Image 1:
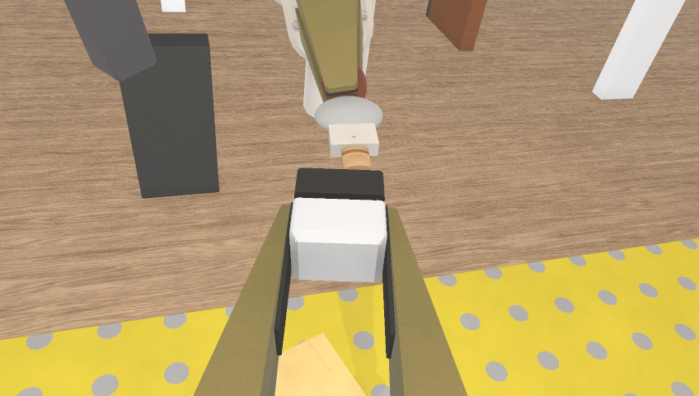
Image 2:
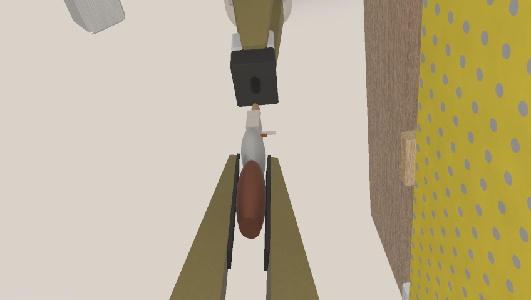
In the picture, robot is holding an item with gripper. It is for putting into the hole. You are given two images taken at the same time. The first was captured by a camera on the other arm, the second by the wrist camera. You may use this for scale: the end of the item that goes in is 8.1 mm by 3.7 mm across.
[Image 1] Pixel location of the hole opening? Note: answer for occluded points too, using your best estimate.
(339, 193)
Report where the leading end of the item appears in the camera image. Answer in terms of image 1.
(357, 170)
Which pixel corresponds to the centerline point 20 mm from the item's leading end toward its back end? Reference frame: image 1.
(350, 126)
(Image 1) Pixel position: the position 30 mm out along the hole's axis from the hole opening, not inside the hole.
(341, 128)
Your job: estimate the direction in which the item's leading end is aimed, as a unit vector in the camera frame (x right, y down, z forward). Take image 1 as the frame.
[0.10, 0.71, -0.70]
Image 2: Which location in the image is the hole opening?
(255, 86)
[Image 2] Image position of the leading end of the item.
(256, 111)
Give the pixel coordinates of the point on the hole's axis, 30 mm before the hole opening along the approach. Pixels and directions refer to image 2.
(256, 140)
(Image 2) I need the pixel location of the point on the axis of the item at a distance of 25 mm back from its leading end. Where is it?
(253, 154)
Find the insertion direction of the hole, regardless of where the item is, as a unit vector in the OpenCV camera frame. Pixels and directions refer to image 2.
[-0.03, -0.76, 0.65]
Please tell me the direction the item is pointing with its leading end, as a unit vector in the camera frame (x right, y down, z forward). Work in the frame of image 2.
[0.02, -0.69, 0.73]
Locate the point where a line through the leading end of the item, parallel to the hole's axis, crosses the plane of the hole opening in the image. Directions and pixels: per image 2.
(255, 95)
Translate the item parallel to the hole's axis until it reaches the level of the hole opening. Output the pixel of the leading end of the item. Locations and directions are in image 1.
(358, 193)
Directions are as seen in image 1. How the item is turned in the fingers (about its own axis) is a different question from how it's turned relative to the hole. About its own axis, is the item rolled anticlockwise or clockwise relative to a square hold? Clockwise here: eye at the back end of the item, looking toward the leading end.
anticlockwise
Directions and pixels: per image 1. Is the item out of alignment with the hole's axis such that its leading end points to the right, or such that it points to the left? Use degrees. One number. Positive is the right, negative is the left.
6.3
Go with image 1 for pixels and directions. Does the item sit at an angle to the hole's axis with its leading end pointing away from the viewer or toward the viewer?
away
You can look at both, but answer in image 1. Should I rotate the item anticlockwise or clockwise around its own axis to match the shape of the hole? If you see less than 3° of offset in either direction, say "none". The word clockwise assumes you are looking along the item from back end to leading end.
none
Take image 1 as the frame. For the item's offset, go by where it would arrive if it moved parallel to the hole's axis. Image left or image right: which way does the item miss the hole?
Image right
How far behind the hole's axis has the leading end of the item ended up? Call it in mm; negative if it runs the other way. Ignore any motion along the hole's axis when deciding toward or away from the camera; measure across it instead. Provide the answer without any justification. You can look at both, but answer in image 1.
0
